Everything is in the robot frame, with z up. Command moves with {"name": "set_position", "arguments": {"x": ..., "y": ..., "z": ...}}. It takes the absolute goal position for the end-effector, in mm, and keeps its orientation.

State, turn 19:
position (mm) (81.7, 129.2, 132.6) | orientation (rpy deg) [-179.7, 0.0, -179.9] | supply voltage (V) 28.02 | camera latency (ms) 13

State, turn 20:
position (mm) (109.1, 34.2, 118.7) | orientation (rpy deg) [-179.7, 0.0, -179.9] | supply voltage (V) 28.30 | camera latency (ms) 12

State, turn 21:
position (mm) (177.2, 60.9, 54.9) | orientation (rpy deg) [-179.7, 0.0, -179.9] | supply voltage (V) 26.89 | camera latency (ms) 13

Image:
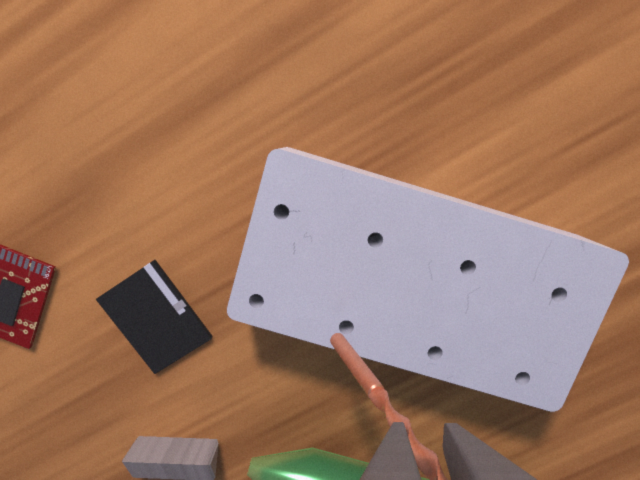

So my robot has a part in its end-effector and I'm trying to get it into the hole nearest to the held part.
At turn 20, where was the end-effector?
(109.1, 34.2, 118.7)
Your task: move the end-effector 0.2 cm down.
{"name": "set_position", "arguments": {"x": 177.2, "y": 60.9, "z": 52.9}}
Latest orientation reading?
[-179.7, 0.0, -179.9]
